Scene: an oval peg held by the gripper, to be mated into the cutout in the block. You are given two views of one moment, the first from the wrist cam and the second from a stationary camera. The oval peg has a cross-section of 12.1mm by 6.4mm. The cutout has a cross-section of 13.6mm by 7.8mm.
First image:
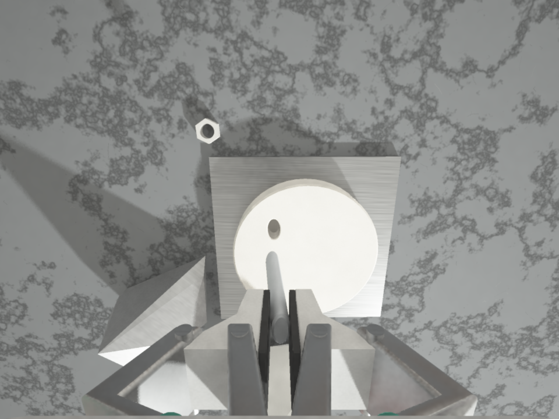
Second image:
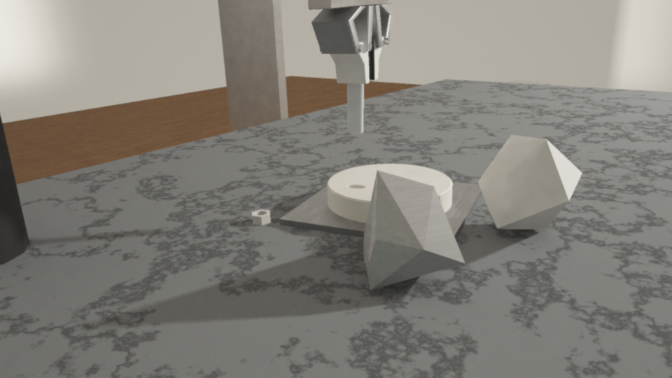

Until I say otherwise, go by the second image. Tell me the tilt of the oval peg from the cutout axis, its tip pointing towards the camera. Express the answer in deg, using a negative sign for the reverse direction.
3.4
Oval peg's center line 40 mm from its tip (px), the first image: (279, 317)
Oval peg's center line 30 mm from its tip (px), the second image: (355, 90)

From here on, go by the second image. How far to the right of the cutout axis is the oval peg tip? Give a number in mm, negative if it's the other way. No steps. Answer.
0.2
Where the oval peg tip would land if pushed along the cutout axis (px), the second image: (356, 186)
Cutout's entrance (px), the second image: (356, 186)
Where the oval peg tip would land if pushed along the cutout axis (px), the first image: (272, 230)
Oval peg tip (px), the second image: (355, 133)
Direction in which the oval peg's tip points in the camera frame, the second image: [0.00, 0.96, 0.27]
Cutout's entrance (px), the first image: (273, 229)
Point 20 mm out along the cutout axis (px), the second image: (355, 160)
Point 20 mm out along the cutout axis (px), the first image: (273, 242)
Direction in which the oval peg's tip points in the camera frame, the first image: [-0.09, -0.31, 0.95]

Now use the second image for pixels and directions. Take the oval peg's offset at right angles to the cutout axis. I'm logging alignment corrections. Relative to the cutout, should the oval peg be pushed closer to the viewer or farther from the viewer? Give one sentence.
It should be pushed farther from the viewer.

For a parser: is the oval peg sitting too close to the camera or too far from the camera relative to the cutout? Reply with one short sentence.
It is too close to the camera.
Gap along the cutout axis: 40.3 mm
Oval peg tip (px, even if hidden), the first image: (272, 261)
